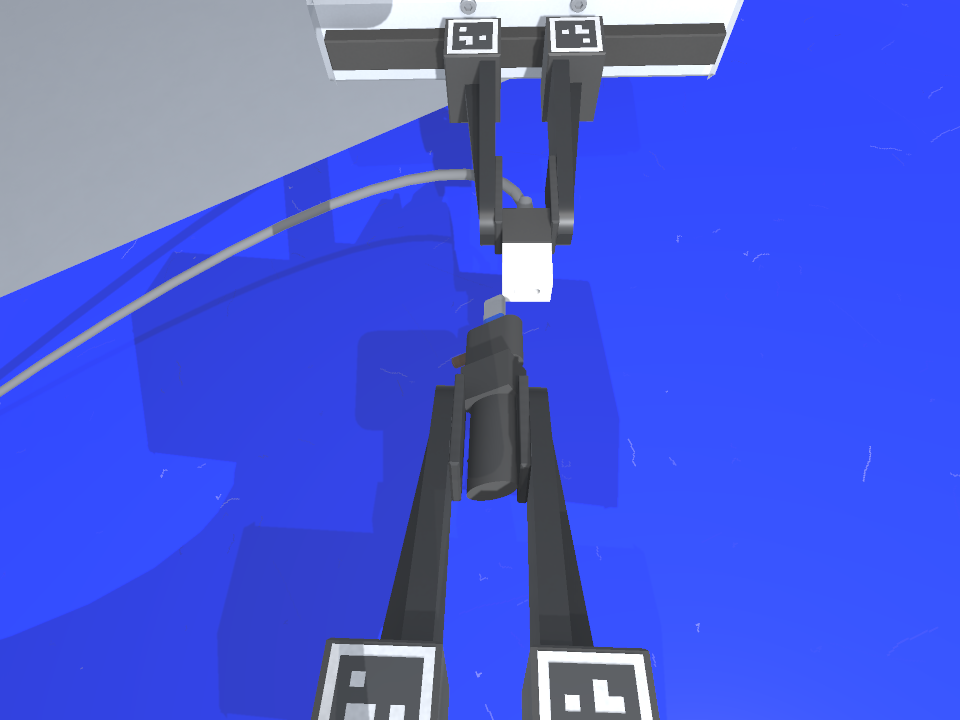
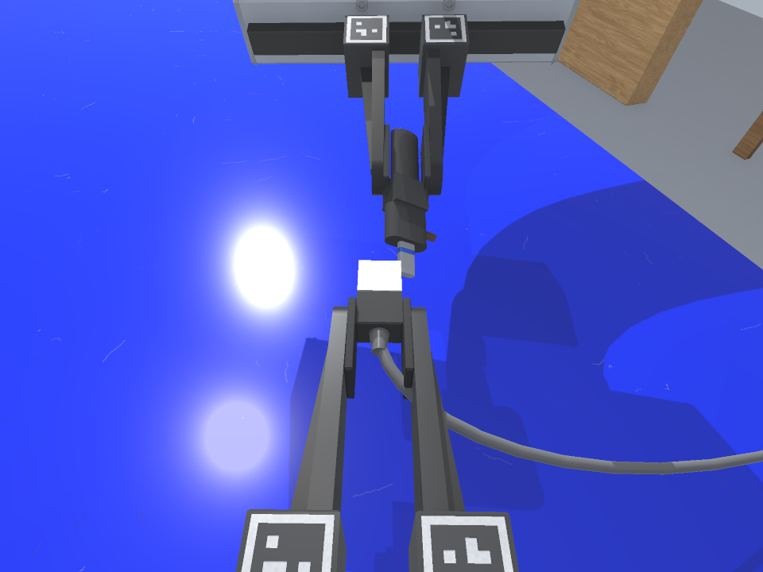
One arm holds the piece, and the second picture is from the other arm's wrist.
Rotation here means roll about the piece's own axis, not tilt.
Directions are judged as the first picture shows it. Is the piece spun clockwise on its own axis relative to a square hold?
No

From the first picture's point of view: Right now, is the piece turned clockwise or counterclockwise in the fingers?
Counterclockwise
